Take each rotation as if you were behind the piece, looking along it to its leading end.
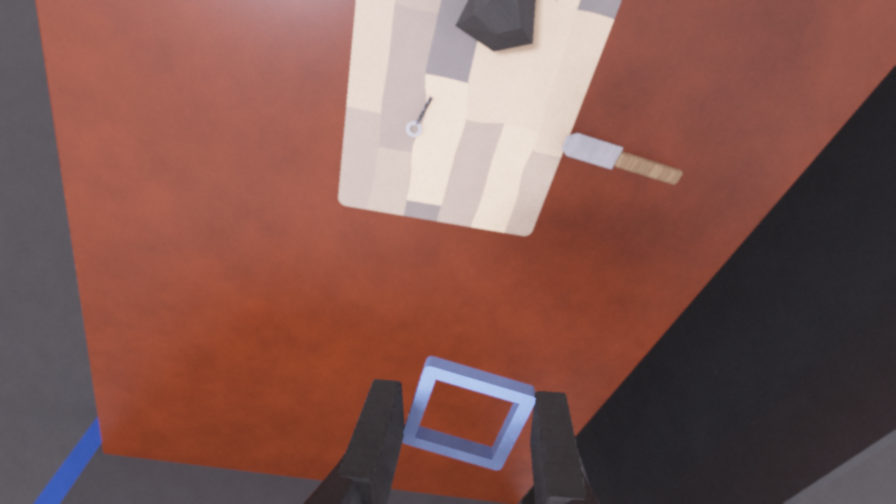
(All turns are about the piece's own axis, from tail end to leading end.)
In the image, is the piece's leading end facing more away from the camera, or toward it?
Away
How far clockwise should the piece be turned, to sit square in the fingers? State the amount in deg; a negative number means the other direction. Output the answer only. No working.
-16
